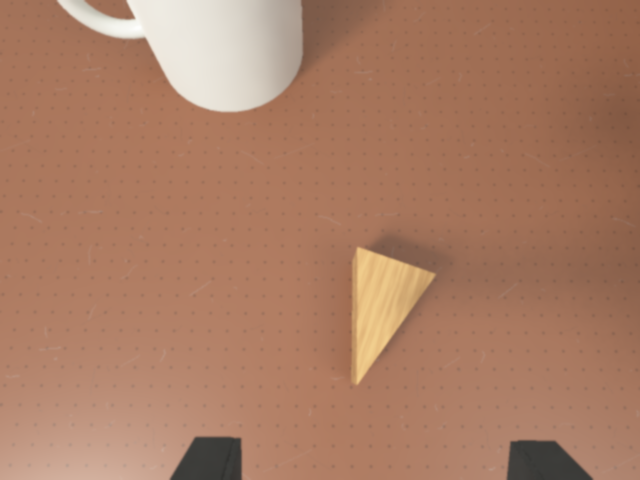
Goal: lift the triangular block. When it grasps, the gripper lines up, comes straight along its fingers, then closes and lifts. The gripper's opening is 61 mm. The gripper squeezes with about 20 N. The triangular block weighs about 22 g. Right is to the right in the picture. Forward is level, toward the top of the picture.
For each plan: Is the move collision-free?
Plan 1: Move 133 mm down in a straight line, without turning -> No.
